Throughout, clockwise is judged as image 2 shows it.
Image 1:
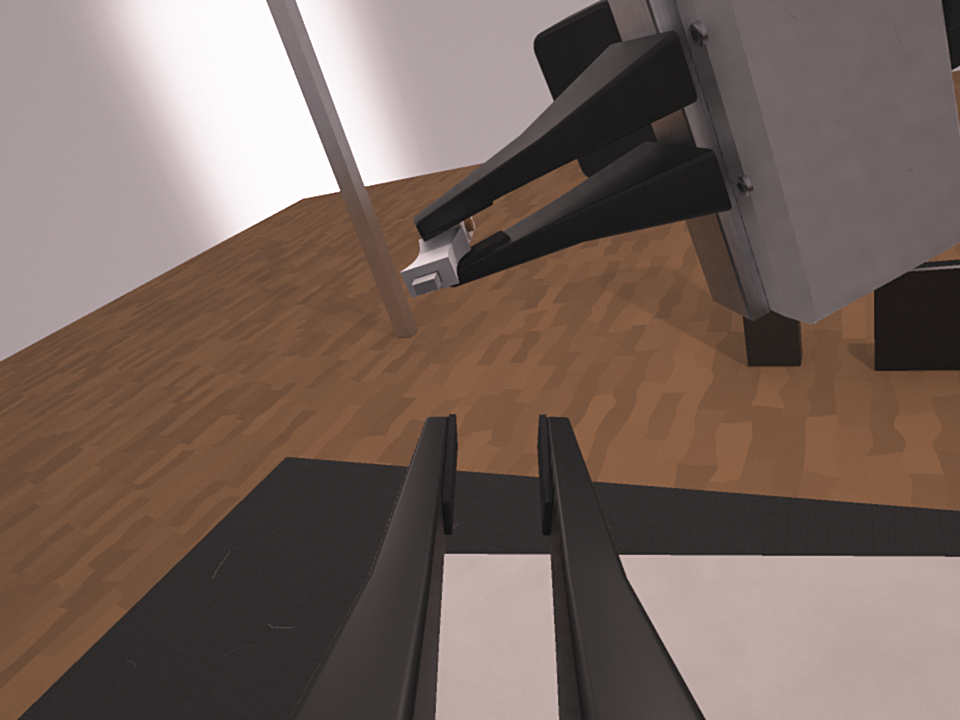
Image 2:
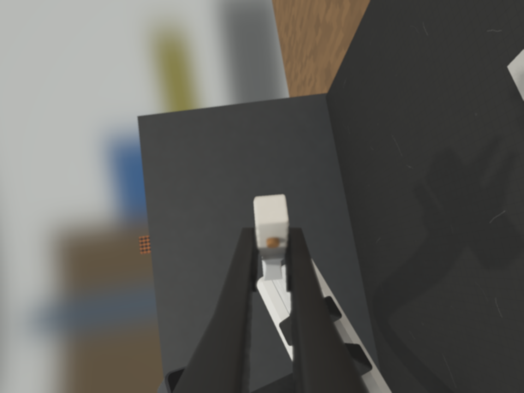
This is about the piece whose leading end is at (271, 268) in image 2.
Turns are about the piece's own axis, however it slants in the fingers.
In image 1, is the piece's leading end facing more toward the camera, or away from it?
toward
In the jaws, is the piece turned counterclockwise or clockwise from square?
counterclockwise
